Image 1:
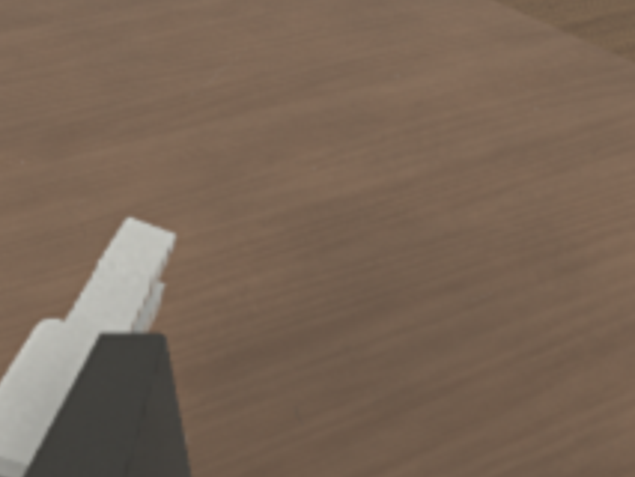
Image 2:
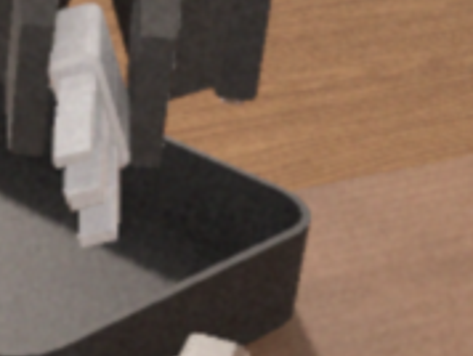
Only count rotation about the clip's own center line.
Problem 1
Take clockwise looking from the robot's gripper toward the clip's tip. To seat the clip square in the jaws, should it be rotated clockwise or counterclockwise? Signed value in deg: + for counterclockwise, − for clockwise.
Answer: 21
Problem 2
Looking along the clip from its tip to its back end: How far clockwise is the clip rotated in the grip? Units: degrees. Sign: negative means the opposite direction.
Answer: -21
